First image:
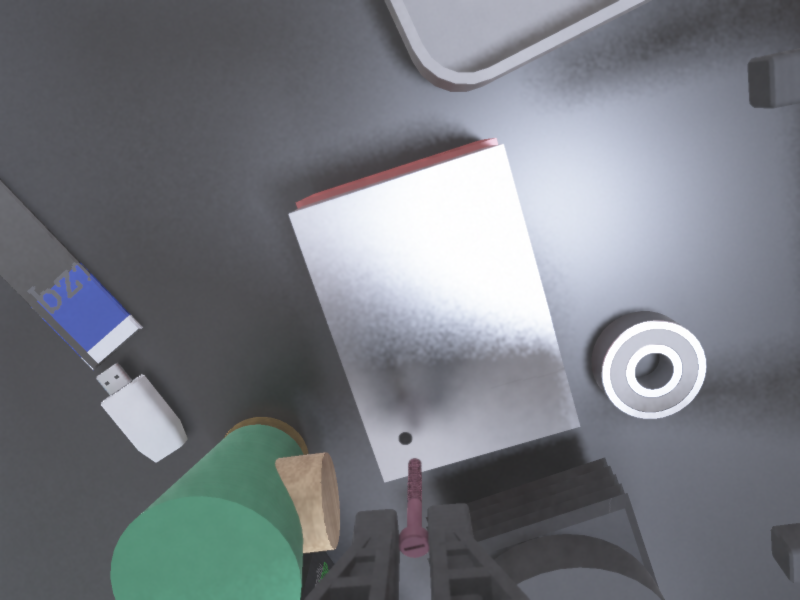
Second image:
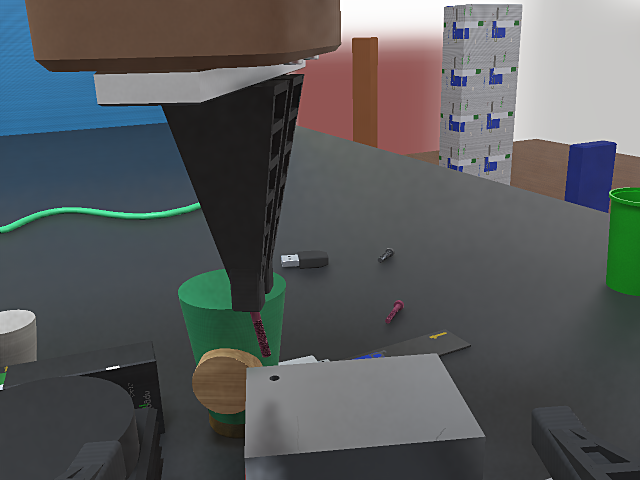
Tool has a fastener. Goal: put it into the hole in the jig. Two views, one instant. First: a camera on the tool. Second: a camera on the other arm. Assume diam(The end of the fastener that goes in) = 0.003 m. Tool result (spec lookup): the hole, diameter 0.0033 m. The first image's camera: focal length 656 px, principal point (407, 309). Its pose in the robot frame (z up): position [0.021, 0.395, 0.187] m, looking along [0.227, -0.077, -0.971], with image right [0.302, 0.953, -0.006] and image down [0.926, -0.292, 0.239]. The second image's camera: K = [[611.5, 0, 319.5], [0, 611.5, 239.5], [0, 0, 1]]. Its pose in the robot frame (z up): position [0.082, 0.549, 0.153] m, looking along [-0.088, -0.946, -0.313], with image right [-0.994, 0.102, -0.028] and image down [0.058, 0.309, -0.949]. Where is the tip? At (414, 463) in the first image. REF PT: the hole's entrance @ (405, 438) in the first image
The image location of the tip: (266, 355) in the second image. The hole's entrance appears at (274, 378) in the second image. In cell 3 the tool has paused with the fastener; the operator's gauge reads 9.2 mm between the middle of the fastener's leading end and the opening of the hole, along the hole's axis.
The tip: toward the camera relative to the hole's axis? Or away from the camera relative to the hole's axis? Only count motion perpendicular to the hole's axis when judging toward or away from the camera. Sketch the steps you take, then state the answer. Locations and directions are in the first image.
The first image: tip at (414, 463), hole at (405, 438)
The second image: tip at (266, 355), hole at (274, 378)
Let g be the gap along the axis, d the offset away from the first image's camera, and s the offset to the right in the first image
s ≈ 2.1 mm
In the first image it looks 5.1 mm out along the axis: 0.42 g + 0.91 d - 0.01 s = 5.1
In the second image it looks 7.1 mm out along the axis: 0.86 g + 0.15 d - 0.49 s = 7.1
Solving: g = 9.2 mm, d = 1.4 mm
=> Away
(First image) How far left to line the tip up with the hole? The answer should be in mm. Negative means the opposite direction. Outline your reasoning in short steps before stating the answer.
Tip at (414, 463), hole at (405, 438)
Gap along the axis ≈ 9.2 mm
Pushed straight in, it lands at (414, 444)
Its miss has a component of 9.3 px right
Scale that way ≈ 4.38 px/mm
Offset = 9.3 / 4.38 = 2.1 mm
=> +2.1
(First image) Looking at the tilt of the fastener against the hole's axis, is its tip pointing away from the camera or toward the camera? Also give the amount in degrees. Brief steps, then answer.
If it were straight, the fastener would be seen about 27° from end-on
It's seen about 39° from end-on
Its rear end leans 39 - 27 = 12° away from the camera, so its tip points toward the camera
=> 12° toward
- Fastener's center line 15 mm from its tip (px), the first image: (414, 512)
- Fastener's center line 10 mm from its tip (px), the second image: (258, 326)
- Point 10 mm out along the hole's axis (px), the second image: (272, 350)
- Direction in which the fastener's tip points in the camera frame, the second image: [0.23, 0.94, 0.26]
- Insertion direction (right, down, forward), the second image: [0.03, 0.95, 0.31]
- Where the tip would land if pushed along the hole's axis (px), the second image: (268, 381)
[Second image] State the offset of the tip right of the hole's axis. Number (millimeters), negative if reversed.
-2.0
